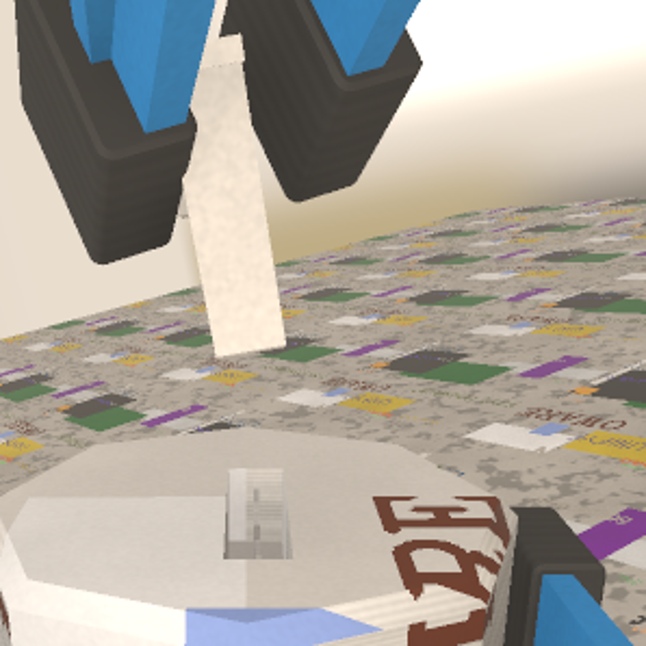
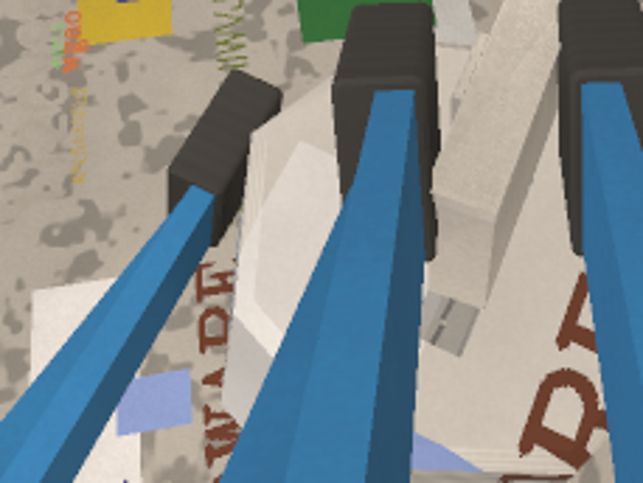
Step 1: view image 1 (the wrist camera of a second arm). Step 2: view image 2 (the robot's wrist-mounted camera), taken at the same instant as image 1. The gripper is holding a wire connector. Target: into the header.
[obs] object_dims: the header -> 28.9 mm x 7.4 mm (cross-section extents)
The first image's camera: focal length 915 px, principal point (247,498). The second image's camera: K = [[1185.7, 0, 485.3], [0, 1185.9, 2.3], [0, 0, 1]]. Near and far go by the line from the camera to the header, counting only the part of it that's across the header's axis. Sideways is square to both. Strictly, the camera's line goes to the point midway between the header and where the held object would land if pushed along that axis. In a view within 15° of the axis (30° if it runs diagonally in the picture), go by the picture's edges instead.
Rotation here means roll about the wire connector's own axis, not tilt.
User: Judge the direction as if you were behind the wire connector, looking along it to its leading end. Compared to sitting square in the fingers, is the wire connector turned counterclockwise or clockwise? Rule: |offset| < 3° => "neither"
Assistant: Clockwise

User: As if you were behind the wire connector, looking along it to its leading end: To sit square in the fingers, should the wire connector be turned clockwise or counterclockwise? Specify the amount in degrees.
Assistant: Counterclockwise, 21°

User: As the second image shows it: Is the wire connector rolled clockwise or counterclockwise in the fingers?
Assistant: Clockwise

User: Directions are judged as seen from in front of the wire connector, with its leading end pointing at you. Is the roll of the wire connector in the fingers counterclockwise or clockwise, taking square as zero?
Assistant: Counterclockwise
